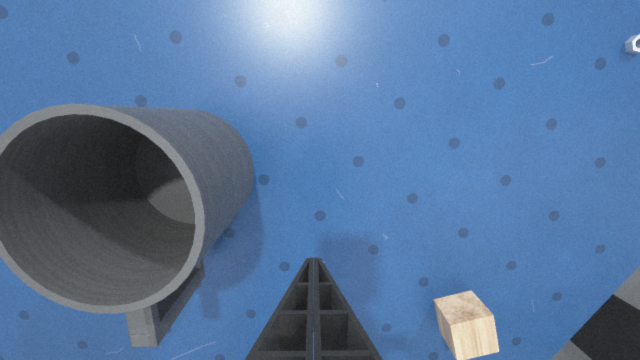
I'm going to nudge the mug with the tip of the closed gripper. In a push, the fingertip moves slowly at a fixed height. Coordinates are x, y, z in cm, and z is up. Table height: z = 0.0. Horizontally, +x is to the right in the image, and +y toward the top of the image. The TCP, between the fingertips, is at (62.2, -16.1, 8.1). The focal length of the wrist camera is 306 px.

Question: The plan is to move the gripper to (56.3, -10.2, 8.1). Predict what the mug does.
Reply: It slides, and turns counterclockwise by about 30° (seen from above).
